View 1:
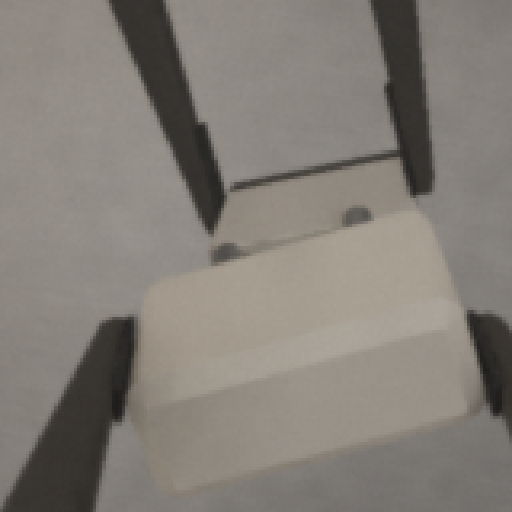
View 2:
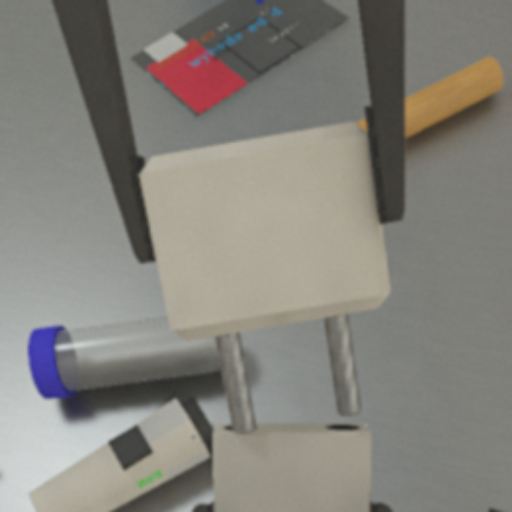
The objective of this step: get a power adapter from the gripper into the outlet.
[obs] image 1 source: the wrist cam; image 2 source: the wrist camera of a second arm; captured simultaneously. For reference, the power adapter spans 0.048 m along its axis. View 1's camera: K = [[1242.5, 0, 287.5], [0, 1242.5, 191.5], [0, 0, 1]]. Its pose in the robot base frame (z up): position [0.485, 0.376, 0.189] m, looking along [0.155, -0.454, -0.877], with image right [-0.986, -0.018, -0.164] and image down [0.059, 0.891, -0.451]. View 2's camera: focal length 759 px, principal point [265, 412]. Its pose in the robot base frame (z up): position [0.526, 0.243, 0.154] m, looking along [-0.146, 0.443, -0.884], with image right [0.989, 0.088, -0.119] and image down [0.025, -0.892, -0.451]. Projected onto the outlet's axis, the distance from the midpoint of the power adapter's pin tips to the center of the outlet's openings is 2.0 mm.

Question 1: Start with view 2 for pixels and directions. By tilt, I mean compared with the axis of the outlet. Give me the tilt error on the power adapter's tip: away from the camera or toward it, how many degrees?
Away from the camera, 4°
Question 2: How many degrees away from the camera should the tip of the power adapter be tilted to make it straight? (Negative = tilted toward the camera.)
-4°
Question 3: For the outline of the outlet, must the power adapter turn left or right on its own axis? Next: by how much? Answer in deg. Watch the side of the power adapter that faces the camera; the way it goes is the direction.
left, 1°
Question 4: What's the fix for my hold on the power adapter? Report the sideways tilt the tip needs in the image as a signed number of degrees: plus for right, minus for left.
-9°
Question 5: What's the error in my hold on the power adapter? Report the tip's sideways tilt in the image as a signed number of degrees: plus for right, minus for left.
9°
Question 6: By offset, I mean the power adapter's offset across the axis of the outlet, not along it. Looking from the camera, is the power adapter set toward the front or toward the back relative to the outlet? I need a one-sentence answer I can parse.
It is set toward the front.
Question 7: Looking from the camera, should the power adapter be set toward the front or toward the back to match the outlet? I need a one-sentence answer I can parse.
It should be set toward the back.
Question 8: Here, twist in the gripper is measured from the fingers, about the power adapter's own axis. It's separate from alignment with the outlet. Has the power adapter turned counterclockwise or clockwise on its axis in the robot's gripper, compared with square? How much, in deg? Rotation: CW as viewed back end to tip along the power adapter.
counterclockwise, 17°
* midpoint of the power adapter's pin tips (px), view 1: [292, 237]
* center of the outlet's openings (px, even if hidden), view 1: [309, 261]
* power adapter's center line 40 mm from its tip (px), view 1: [304, 375]
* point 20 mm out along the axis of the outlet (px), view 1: [294, 337]
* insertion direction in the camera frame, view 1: [0.11, -0.44, 0.89]
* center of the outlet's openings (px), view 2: [291, 427]
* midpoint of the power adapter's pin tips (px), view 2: [297, 422]
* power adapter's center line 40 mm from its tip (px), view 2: [260, 192]
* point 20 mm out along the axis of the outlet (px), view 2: [292, 319]
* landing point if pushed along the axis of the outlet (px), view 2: [297, 433]
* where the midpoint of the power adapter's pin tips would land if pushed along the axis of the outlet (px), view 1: [294, 230]
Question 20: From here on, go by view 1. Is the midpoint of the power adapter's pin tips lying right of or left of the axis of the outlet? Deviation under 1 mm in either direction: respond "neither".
left
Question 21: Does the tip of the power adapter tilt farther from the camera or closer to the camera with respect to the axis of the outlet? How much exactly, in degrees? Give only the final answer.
farther, 7°
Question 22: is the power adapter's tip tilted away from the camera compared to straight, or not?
yes
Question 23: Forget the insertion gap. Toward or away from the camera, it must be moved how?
Away from the camera
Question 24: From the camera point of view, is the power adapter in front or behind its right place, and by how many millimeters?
In front, 4.4 mm
